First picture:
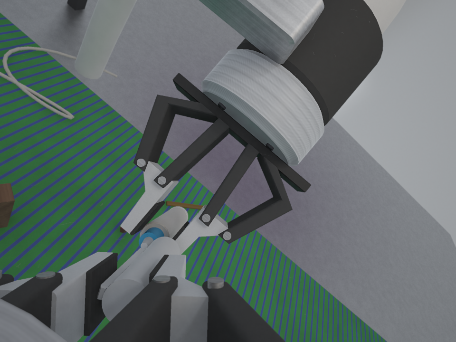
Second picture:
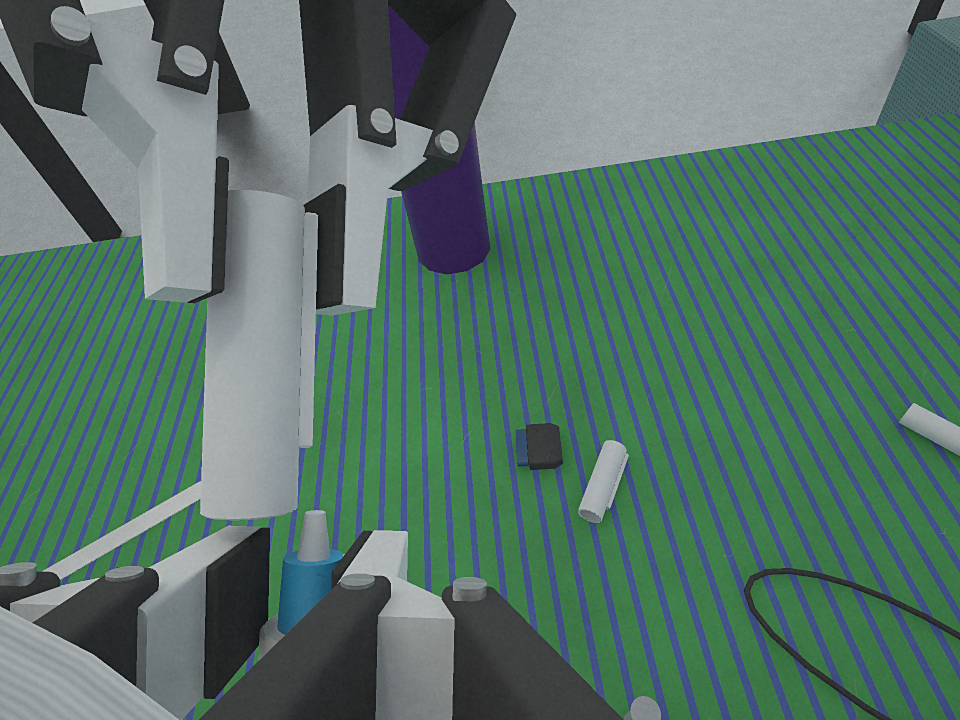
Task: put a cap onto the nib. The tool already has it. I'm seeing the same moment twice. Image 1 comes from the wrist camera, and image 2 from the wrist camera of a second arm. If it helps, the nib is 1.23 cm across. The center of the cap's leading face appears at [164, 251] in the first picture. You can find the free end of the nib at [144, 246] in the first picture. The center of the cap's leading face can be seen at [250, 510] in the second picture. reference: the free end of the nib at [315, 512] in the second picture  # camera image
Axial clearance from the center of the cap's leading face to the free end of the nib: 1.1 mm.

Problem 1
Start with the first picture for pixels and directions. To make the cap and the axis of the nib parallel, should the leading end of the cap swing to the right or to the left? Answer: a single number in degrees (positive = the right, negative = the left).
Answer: -0.1

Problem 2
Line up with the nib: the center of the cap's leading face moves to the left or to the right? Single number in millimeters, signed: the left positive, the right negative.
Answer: 11.3

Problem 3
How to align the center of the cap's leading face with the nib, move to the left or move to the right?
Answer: left

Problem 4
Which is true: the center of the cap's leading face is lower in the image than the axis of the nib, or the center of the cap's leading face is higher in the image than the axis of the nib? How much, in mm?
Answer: 2.7 mm lower

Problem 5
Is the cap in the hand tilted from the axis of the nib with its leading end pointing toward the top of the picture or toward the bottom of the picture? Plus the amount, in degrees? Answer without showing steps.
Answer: 1.5 degrees up

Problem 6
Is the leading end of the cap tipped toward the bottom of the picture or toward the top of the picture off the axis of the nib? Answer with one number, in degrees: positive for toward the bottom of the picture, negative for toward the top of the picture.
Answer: -1.5
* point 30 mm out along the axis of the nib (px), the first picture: [123, 264]
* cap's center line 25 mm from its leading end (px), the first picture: [151, 268]
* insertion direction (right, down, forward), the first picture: [0.00, 0.01, 1.00]
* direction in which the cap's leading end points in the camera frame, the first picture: [0.00, -0.02, 1.00]
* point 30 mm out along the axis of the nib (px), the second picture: [320, 354]
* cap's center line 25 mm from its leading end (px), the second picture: [254, 373]
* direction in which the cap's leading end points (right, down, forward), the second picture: [-0.01, 1.00, -0.05]
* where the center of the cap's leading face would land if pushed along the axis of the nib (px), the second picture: [249, 517]
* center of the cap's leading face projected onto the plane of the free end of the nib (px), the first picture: [165, 251]

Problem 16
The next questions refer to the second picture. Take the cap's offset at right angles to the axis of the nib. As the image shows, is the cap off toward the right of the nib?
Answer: No
